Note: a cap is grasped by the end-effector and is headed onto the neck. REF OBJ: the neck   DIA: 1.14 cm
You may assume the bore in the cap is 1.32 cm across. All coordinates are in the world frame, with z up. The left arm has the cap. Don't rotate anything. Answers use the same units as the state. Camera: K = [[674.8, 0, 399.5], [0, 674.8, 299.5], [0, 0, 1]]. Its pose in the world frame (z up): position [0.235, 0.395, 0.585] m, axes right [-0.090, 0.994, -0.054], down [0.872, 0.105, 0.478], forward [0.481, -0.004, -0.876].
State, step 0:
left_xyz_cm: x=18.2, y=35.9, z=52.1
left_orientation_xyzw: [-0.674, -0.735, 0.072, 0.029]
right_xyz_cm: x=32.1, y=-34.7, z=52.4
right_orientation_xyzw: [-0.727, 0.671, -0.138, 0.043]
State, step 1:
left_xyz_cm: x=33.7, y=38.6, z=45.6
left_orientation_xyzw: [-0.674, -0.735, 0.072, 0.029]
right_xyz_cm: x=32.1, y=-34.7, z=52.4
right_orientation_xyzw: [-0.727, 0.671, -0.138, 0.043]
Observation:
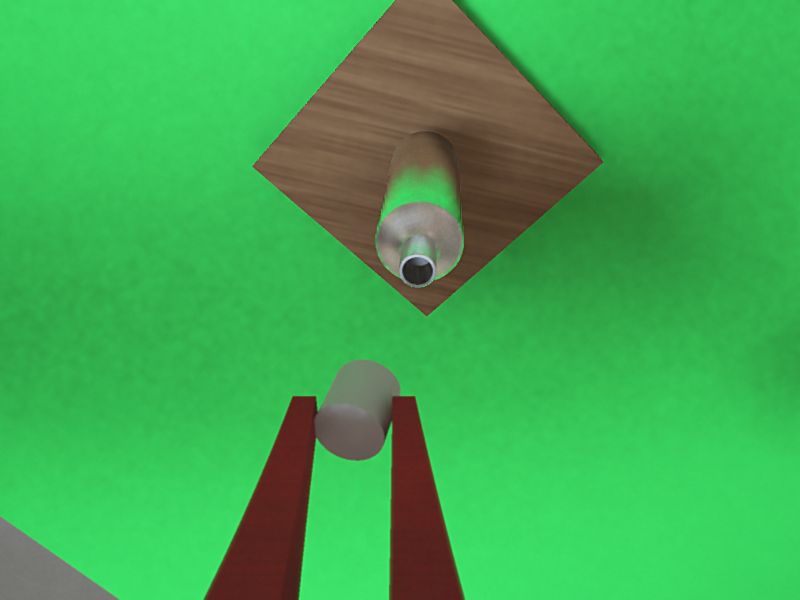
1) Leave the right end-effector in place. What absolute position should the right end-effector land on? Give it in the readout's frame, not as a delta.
x=32.1, y=-34.7, z=52.4
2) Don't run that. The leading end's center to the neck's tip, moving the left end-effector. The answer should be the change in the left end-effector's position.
x=-1.3, y=1.0, z=-4.3
